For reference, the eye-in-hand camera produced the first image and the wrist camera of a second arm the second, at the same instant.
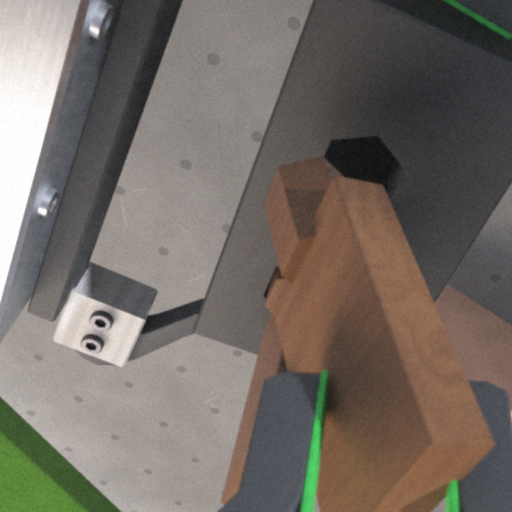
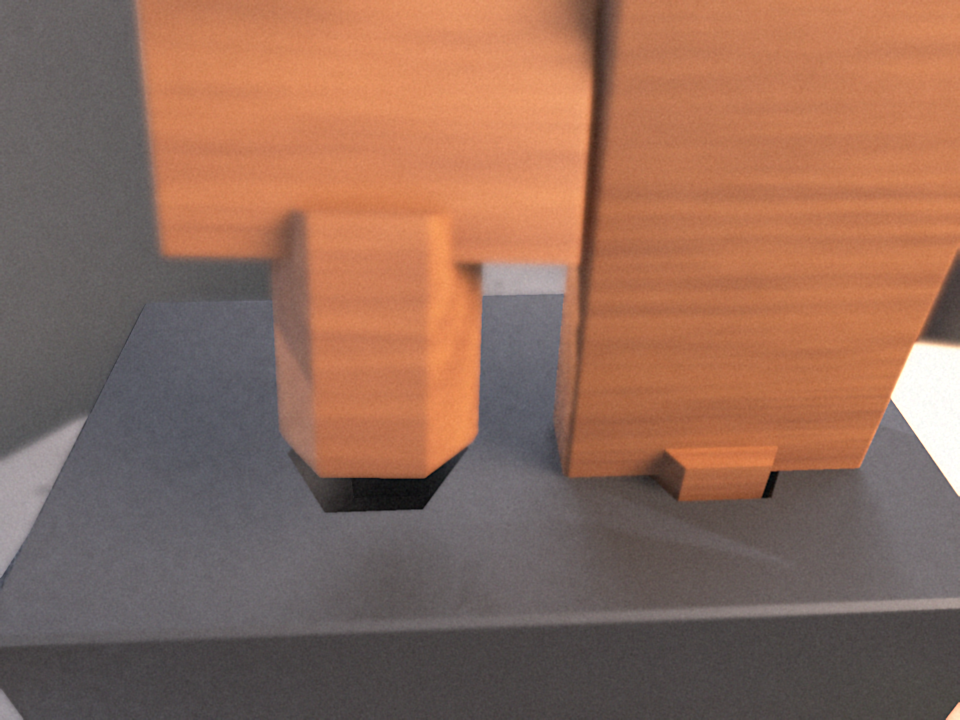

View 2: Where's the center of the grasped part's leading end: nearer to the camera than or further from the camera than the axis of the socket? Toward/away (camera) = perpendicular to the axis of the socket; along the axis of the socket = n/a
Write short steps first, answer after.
View 2: leading end at [379, 440], socket at [378, 450]
View 1: leading end at [305, 189], socket at [359, 174]
Let g be the gap along the axis, d the offset away from view 2's camera, and s the offset to the right in view 2
s ≈ 0.1 mm
In view 2 it looks 0.7 mm out along the axis: 0.71 g + 0.71 d = 0.7
In view 1 it looks -8.1 mm across the axis (right is positive): 0.99 d - 0.16 s = -8.1
Solving: g = 9.2 mm, d = -8.2 mm
Answer: nearer

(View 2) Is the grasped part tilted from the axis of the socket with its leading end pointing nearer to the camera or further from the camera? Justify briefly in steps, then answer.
If it were straight, the grasped part would be seen about 46° from end-on
It's seen about 66° from end-on
Its rear end leans 66 - 46 = 20° further from the camera, so its leading end points nearer to the camera
Answer: nearer

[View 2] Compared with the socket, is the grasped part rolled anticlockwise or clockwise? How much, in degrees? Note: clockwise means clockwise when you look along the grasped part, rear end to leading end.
1 degree clockwise

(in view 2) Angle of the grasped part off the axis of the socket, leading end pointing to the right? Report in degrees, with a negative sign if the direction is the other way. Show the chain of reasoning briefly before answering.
Leading end at [379, 440]
20 mm back along its center line: [376, 149]
If it were straight, that would be at [352, 180]
The difference has a component of 29.4 px to the right
At about 17.06 px/mm, that's 29.4 / 17.06 = 1.7 mm
Its rear end leans asin(1.7 / 20) = 5° that way, so its leading end points to the left
Answer: -5
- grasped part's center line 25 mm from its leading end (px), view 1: [343, 306]
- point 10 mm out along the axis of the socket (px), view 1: [355, 205]
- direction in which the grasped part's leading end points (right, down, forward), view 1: [-0.25, -0.72, 0.64]
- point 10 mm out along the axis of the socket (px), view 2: [368, 360]
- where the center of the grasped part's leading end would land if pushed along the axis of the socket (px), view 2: [388, 524]
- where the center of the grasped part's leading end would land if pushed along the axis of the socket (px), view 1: [312, 162]
